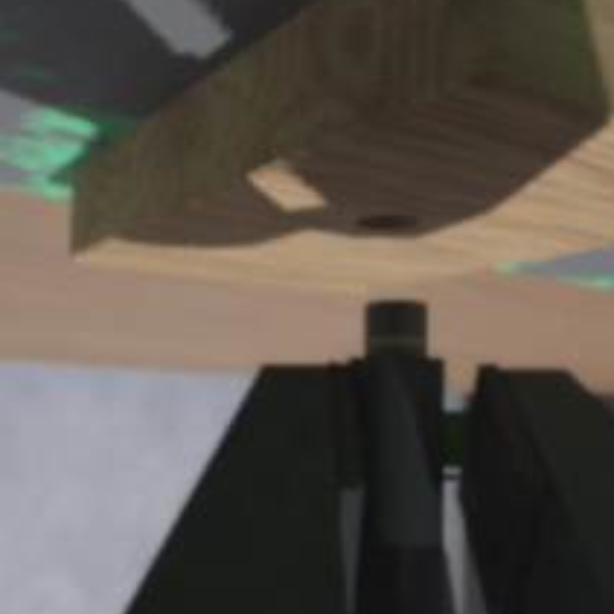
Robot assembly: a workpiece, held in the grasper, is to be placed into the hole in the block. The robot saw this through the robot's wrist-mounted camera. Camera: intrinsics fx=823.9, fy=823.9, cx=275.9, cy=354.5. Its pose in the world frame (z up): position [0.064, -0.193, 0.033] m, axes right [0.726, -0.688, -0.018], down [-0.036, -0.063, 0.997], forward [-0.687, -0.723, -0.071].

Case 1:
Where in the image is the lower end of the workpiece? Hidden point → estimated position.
(396, 303)
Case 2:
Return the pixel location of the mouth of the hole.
(388, 222)
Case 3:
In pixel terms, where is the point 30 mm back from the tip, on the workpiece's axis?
(393, 607)
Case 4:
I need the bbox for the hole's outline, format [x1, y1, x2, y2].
[354, 214, 421, 230]
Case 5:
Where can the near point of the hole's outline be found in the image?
(388, 214)
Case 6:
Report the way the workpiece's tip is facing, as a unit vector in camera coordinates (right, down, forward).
[0.02, -1.00, 0.07]
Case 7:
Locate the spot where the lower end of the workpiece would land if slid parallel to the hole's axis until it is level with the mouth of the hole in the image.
(396, 207)
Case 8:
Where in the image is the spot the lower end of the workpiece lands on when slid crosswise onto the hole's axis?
(387, 311)
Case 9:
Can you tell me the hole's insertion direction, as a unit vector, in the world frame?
[0.00, 0.00, -1.00]
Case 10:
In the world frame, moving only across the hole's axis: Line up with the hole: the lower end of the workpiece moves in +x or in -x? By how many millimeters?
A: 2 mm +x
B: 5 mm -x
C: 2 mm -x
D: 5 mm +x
B
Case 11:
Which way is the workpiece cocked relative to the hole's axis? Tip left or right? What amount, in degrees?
0.0°
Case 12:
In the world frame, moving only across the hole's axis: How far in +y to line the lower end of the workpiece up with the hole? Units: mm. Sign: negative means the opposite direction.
-5
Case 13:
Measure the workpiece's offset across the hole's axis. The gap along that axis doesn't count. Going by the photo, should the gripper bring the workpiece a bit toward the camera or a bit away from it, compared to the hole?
A bit away from the camera, 7 mm.
